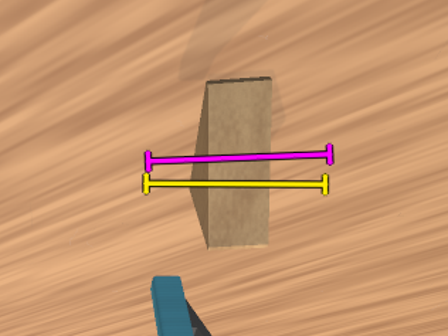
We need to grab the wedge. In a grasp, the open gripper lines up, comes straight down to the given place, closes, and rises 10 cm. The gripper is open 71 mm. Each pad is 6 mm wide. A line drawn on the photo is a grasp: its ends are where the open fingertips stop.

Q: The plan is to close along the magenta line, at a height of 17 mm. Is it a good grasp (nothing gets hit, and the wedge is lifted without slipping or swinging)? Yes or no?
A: Yes
